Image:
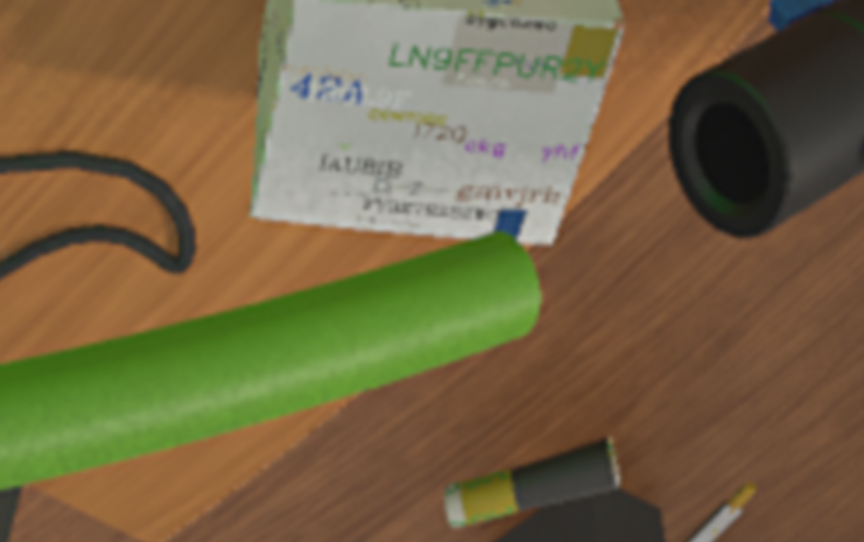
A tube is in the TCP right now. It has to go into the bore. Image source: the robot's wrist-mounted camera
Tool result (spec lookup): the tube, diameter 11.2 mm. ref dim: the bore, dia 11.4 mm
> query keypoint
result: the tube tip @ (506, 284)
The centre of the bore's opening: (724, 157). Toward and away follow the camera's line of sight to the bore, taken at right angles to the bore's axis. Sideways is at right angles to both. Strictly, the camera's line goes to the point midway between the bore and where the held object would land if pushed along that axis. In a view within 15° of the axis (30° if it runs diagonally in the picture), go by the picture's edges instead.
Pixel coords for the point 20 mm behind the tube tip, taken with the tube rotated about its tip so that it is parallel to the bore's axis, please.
(338, 359)

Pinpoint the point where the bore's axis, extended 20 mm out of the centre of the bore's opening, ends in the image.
(586, 230)

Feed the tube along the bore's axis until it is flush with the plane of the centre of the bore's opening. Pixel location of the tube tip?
(694, 188)

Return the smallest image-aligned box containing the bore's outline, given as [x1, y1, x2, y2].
[688, 105, 762, 207]

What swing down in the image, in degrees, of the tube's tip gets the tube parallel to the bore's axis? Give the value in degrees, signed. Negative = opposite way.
-5

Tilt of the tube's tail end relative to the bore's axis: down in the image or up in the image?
up

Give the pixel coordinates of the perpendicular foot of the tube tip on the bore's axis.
(534, 255)

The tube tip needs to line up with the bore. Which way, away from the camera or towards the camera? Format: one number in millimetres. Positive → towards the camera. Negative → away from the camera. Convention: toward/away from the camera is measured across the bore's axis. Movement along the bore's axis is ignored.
+6.8

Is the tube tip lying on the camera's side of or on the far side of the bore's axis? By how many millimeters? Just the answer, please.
6.8 mm to the far side
